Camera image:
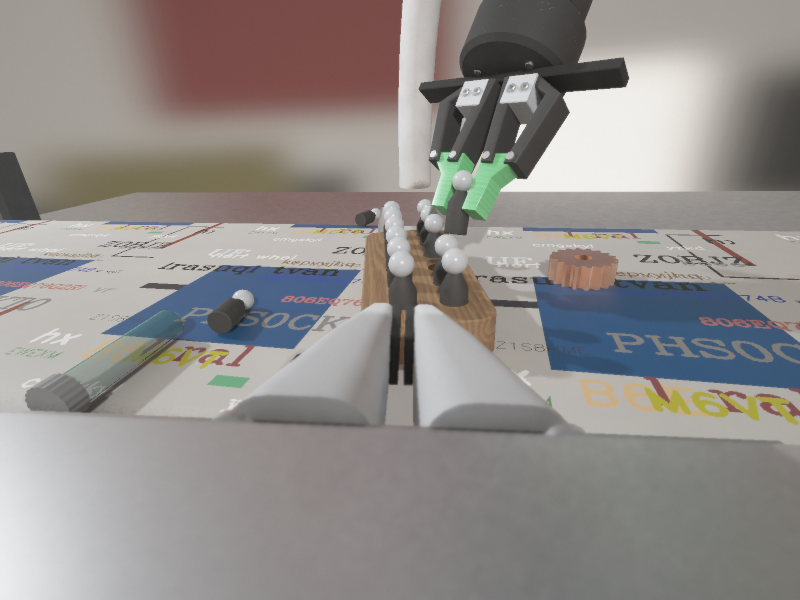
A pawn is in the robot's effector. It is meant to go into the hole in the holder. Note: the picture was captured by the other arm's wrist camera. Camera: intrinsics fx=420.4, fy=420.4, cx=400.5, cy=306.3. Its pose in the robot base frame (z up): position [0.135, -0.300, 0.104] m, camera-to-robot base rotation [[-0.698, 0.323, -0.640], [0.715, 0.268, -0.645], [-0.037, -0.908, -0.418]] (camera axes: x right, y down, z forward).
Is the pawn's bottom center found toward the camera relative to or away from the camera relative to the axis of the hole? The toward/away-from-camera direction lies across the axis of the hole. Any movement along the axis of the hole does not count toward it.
Away

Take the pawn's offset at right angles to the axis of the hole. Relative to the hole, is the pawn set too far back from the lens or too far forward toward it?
Too far back from the lens, 10.7 mm.

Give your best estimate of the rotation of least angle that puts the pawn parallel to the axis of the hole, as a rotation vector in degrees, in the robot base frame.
[-1, 13, 0]

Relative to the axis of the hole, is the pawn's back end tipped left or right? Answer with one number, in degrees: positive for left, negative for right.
-8

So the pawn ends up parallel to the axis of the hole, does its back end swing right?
No

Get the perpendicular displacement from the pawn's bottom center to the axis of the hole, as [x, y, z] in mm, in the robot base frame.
[14.0, -0.4, 0.0]

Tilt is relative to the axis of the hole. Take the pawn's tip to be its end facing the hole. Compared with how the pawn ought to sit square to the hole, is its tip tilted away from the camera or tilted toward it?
Toward it

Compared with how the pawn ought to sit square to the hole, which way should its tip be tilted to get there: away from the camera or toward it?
Away from the camera
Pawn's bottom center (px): x=455, y=233
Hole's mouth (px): x=439, y=267
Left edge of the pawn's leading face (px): x=444, y=232
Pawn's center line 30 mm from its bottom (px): x=462, y=181
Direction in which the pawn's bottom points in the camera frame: [-0.11, 0.96, 0.25]
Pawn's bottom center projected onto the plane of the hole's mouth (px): x=454, y=261
